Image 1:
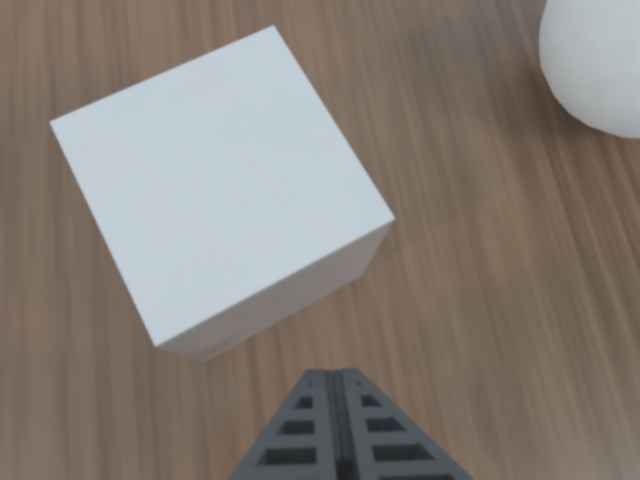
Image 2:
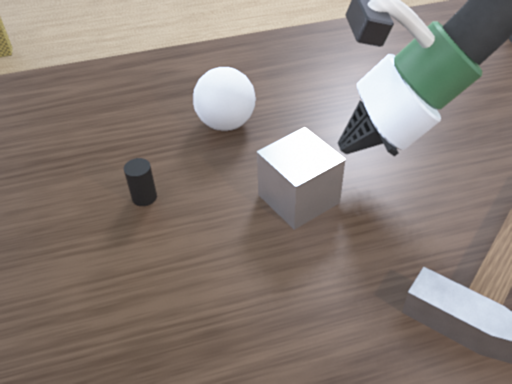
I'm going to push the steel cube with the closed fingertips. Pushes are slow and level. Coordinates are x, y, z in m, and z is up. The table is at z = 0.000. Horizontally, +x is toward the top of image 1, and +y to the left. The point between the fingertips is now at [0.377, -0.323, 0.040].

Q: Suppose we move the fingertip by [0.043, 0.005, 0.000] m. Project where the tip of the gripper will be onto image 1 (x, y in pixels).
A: [313, 225]

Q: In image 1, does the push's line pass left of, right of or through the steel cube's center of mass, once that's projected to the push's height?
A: Right of it

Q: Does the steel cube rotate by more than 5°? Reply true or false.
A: true
